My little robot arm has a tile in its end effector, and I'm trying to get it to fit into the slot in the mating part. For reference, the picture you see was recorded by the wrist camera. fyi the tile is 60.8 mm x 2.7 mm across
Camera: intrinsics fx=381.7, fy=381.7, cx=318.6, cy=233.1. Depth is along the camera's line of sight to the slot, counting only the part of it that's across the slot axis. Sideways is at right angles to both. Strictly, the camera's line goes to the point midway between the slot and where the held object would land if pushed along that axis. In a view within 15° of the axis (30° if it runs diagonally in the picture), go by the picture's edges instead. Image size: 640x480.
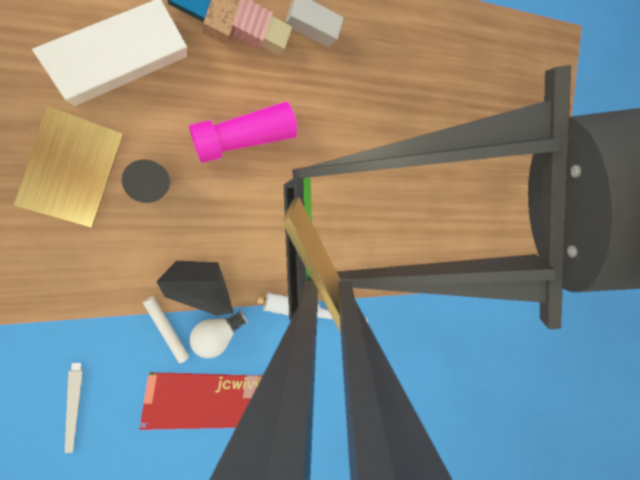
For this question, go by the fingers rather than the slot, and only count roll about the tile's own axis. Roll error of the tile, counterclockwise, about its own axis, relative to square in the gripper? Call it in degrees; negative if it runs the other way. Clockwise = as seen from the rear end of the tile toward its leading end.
+25

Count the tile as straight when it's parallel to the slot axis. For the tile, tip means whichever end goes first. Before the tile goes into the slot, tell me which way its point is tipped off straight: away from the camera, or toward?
Away

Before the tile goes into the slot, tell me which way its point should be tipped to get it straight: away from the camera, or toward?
Toward

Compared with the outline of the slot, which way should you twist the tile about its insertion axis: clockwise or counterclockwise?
Twist it clockwise.

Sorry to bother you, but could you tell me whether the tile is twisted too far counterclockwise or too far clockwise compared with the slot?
Counterclockwise

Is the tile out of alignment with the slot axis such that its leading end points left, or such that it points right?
left

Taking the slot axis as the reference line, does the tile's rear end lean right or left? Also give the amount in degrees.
right, 5°

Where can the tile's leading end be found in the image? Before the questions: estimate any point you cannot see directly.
[328, 261]

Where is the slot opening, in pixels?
[292, 256]

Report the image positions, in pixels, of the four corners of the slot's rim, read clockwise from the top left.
[286, 187], [294, 187], [298, 318], [291, 318]

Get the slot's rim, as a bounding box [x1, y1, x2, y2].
[286, 187, 298, 318]

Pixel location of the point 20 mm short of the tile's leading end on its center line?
[328, 278]

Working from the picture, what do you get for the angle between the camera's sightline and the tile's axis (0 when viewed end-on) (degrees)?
19°

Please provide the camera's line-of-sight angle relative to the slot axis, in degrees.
22°

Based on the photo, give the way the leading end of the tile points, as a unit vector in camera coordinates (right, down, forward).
[0.02, -0.25, 0.97]

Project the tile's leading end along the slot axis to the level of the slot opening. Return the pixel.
[329, 257]
